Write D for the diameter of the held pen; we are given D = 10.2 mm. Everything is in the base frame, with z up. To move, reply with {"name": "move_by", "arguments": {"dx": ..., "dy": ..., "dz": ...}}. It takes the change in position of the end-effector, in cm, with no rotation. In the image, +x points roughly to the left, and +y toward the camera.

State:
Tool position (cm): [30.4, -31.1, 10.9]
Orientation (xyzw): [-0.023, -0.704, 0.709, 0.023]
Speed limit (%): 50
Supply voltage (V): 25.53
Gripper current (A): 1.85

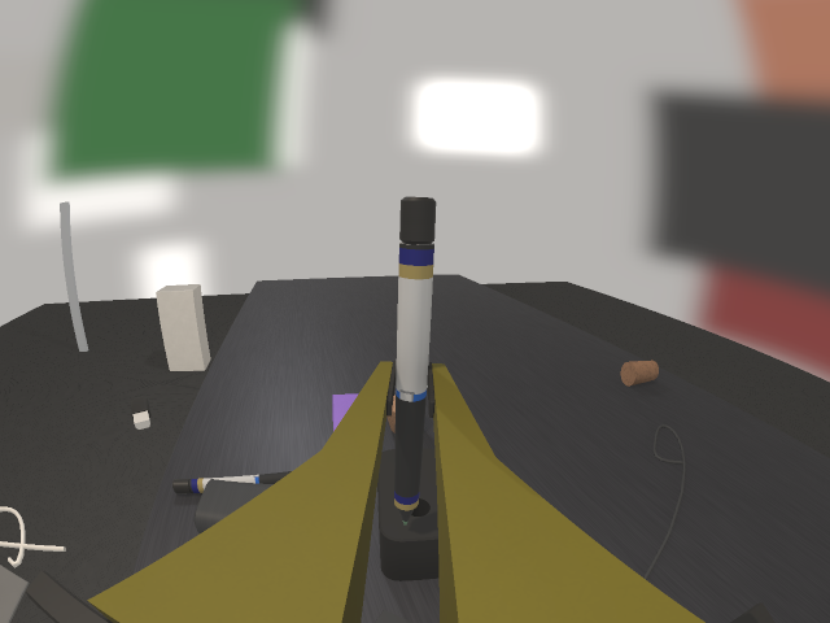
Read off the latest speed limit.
50%
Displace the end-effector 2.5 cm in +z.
{"name": "move_by", "arguments": {"dx": 0.0, "dy": 0.0, "dz": 2.5}}
